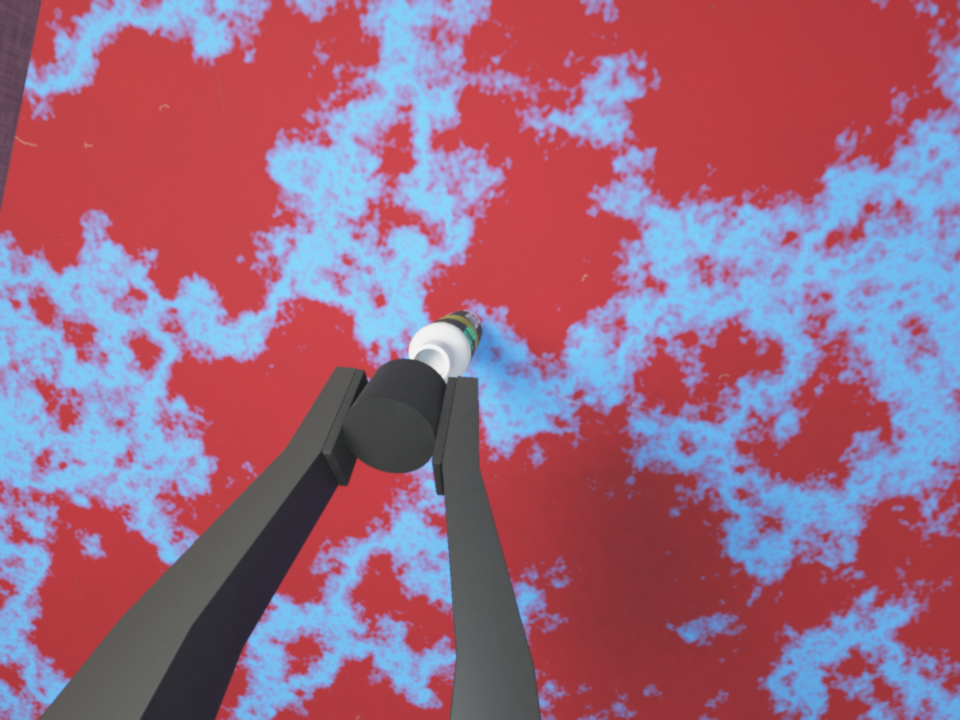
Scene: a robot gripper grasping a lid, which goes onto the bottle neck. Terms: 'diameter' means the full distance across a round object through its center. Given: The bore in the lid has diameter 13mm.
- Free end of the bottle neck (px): (429, 364)
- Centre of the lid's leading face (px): (410, 393)
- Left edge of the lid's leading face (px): (371, 391)
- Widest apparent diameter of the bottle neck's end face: 41 px
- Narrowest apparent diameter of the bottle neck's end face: 39 px
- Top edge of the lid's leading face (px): (405, 357)
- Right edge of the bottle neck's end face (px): (449, 365)
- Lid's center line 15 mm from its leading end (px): (389, 436)
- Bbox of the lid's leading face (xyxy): [371, 357, 449, 425]
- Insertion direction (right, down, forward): [0.06, -0.18, 0.98]
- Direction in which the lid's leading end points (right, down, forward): [0.10, -0.47, 0.88]
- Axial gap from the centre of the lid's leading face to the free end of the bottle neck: 28.0 mm
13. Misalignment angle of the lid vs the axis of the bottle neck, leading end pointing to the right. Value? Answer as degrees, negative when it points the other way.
+2
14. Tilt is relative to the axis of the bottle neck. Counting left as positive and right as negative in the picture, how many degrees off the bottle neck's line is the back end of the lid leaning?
2°
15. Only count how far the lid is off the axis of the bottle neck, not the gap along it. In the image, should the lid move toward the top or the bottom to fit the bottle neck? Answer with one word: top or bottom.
top
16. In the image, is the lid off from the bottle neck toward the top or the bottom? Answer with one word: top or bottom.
bottom
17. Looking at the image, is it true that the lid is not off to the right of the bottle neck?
No
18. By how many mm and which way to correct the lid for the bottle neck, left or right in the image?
1.2 mm left
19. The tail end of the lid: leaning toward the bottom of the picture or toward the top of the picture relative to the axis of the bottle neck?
Down
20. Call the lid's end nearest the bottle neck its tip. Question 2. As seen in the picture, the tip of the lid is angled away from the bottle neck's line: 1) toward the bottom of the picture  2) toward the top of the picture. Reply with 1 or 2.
2
